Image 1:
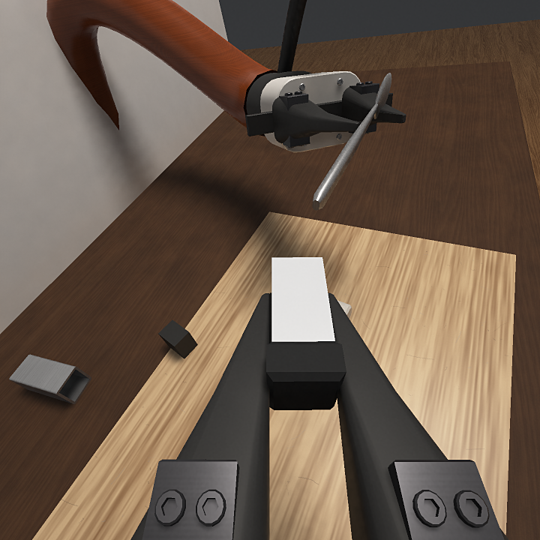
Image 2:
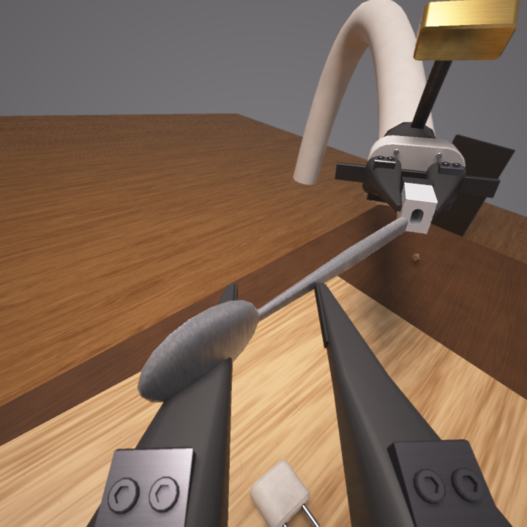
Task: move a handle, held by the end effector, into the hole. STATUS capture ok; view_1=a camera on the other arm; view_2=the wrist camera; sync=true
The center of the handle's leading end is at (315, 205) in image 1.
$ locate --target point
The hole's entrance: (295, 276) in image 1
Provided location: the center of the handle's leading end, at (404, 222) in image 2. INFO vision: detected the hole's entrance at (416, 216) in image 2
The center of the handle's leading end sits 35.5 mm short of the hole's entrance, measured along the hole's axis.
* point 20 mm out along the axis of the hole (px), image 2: (418, 229)
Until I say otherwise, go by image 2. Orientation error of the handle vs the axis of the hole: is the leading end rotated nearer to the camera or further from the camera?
further
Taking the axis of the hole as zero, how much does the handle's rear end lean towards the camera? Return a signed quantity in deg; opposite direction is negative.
10
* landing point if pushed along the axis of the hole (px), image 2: (403, 201)
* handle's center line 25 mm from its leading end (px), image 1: (333, 177)
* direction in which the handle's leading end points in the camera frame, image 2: [0.70, -0.35, 0.62]
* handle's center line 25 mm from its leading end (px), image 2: (384, 235)
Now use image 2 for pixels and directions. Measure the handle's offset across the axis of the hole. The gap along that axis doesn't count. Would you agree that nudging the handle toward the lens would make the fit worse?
Yes
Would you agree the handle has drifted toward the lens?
Yes
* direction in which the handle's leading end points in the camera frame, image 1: [-0.43, 0.68, -0.59]
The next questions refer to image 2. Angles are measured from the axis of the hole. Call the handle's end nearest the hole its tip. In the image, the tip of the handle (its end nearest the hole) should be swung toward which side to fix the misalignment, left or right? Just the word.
left
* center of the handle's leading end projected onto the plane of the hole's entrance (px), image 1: (324, 260)
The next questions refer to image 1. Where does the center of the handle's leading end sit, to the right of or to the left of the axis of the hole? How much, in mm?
right, 11.8 mm
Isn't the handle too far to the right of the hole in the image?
Yes
